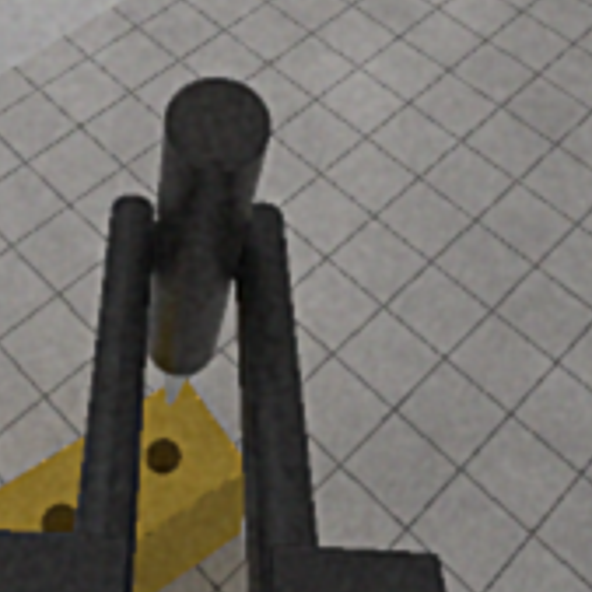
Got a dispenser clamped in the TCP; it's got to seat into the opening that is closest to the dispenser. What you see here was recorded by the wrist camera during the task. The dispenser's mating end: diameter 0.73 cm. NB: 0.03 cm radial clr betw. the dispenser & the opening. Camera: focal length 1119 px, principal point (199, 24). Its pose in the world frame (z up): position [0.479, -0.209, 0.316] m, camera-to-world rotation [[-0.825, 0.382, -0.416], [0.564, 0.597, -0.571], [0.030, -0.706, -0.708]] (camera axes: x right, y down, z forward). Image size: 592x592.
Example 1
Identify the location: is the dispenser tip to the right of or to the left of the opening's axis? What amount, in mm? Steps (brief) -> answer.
Tip at (170, 400), opening at (163, 456)
Gap along the axis ≈ 24.3 mm
Pushed straight in, it lands at (169, 454)
Its miss has a component of 6.1 px right
Scale that way ≈ 4.75 px/mm
Offset = 6.1 / 4.75 = 1.3 mm
Final answer: 1.3 mm right
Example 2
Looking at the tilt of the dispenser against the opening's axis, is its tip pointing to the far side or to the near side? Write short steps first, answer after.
If it were straight, the dispenser would be seen about 26° from end-on
It's seen about 16° from end-on
Its tail end leans 26 - 16 = 10° to the near side, so its tip points to the far side
Final answer: far side
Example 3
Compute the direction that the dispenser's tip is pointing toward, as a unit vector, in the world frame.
[-0.07, -0.18, -0.98]
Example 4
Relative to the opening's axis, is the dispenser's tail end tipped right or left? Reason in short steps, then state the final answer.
Tip at (170, 400)
50 mm back along its center line: (185, 311)
If it were straight, that would be at (174, 257)
The difference has a component of 12.4 px right
At about 6.2 px/mm, that's 12.4 / 6.2 = 2.0 mm
Its tail end leans asin(2.0 / 50) = 2° that way, so its tip points left
Final answer: right
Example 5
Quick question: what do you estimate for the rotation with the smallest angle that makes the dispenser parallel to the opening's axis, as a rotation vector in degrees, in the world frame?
[10, -4, 0]
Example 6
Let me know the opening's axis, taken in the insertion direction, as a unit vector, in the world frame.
[0.00, 0.00, -1.00]
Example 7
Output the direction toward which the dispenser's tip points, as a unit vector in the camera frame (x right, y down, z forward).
[-0.07, 0.56, 0.83]
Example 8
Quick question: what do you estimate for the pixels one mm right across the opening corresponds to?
4.7
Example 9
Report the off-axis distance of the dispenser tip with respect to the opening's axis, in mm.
1.4
